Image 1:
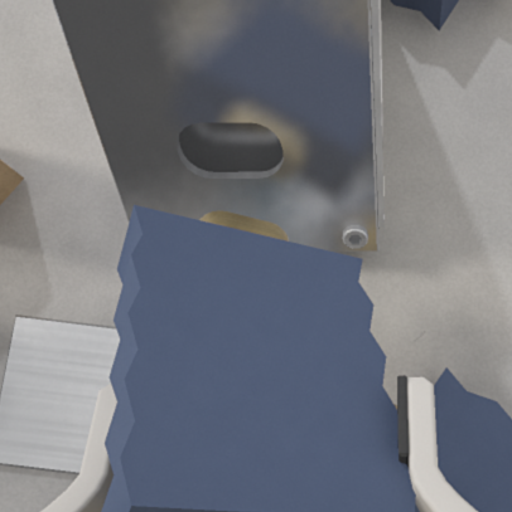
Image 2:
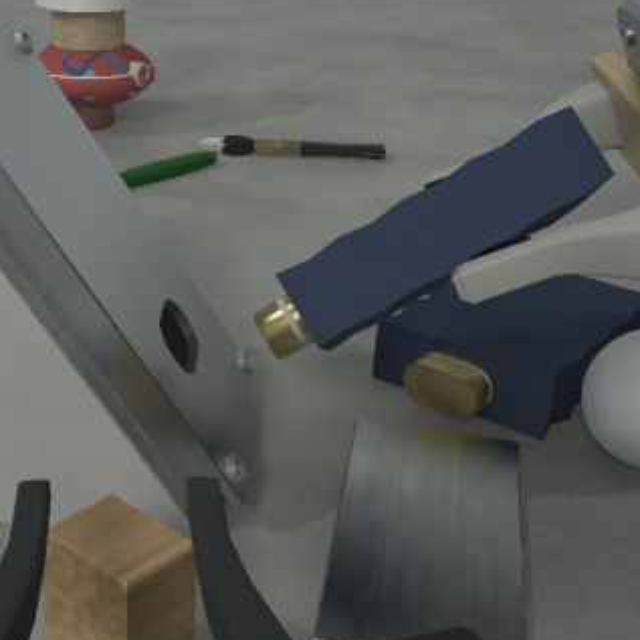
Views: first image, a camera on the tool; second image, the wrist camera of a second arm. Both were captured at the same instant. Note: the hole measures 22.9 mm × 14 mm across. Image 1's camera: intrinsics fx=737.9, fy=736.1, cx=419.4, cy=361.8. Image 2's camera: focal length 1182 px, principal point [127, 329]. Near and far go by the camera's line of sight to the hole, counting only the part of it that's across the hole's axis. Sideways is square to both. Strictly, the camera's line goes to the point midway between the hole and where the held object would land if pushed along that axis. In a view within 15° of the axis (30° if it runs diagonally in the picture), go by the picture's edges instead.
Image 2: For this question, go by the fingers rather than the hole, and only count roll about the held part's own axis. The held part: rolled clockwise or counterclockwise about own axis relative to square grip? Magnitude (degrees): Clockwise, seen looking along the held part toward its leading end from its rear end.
clockwise, 26 degrees
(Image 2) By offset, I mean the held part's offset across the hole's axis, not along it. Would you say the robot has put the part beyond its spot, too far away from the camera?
Yes
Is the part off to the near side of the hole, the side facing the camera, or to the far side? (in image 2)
far
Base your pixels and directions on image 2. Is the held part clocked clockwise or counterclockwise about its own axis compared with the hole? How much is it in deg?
clockwise, 26 degrees
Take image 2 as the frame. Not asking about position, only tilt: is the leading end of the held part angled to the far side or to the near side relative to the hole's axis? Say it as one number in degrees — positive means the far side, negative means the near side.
-10
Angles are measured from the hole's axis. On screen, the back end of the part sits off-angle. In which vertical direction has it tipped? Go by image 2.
Up
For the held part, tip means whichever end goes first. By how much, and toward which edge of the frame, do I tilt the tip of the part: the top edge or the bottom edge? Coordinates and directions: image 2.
2° toward the top edge
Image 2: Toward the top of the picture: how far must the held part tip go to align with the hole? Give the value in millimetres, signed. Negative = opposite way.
9.5
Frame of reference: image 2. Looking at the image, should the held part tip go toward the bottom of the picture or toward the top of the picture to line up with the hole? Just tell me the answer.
up
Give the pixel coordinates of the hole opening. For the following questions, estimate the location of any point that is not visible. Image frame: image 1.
[230, 151]
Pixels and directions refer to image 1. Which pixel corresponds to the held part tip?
[241, 235]
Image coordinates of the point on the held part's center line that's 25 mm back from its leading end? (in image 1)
[249, 317]
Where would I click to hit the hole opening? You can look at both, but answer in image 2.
[179, 335]
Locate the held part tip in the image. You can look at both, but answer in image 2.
[267, 337]
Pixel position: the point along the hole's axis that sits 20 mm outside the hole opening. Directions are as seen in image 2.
[258, 292]
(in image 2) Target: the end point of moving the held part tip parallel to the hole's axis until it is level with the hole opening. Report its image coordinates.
[208, 369]
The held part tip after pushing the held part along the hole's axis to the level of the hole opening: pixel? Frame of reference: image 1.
[250, 193]
